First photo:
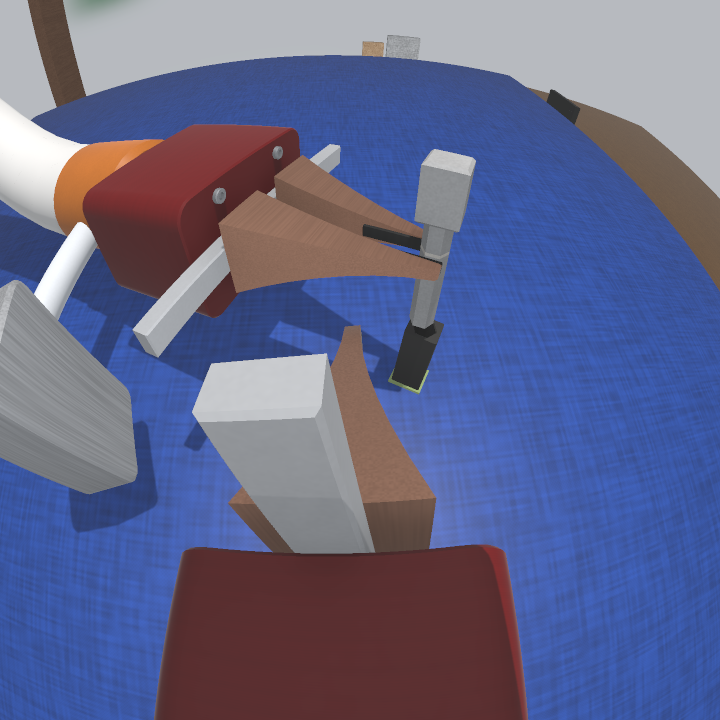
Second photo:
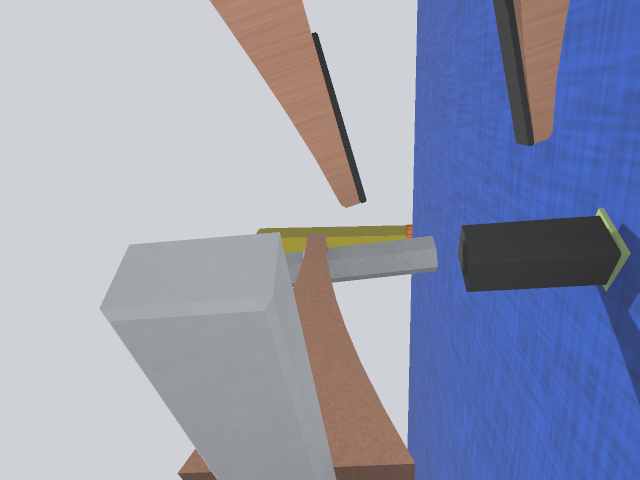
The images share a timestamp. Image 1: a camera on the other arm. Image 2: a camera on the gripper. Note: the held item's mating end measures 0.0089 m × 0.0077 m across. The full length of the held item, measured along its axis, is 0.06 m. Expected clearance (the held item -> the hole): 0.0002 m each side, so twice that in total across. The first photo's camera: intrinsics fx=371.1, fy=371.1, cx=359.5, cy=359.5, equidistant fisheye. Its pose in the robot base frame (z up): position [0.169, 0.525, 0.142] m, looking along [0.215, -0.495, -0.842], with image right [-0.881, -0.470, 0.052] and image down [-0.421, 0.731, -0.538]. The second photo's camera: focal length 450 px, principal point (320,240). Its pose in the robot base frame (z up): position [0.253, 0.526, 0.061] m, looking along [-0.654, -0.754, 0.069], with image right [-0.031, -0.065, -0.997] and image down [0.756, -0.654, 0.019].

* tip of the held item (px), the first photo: (421,319)
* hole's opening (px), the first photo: (424,327)
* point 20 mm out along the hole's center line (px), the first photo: (436,289)
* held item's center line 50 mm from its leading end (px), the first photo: (445,192)
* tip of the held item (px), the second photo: (433,253)
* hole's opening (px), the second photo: (464,258)
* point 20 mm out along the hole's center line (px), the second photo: (383,263)
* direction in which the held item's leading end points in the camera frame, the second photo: [0.99, -0.12, -0.07]
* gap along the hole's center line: 7.9 mm
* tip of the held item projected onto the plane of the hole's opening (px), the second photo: (467,251)
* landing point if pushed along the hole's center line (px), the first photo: (416,333)
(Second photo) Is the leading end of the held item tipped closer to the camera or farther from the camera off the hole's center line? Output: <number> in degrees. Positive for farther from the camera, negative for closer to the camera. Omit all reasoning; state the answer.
3
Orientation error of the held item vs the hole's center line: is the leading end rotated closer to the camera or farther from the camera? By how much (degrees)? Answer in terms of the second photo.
farther, 3°
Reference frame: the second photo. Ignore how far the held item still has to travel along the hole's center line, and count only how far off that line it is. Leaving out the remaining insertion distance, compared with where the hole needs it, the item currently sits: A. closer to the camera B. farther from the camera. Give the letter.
A
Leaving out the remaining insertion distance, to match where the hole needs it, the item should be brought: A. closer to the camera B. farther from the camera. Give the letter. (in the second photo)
B
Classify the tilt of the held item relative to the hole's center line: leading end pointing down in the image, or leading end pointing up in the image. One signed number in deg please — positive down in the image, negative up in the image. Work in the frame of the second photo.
-3
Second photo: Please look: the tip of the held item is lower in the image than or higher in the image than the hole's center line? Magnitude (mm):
higher, 1.7 mm
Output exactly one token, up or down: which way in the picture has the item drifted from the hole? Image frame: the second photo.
up
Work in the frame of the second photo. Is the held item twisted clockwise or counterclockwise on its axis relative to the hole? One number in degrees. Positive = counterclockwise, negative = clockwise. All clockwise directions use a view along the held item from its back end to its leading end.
4
